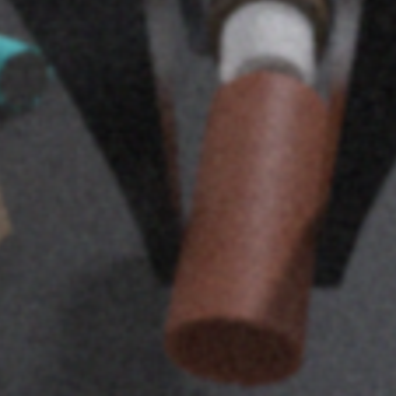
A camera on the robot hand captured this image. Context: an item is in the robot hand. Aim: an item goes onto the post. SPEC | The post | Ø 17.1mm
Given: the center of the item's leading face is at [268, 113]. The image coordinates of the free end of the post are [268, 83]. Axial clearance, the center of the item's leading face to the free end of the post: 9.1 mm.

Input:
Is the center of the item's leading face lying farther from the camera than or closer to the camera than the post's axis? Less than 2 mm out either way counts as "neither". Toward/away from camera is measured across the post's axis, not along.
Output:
neither
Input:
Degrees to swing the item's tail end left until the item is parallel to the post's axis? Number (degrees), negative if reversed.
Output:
-6
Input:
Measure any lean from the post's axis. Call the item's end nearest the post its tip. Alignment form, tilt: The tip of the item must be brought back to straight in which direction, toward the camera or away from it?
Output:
The tip must be brought back 8° away from the camera.
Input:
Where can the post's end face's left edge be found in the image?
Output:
[230, 84]
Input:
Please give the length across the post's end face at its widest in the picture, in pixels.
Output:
74
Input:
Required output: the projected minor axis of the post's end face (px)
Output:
58
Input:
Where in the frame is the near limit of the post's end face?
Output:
[267, 53]
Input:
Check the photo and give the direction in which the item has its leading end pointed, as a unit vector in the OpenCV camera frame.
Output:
[0.11, -0.90, 0.41]
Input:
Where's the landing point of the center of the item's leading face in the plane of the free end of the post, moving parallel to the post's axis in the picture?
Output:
[268, 82]
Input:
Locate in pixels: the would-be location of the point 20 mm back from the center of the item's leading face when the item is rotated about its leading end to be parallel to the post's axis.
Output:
[269, 191]
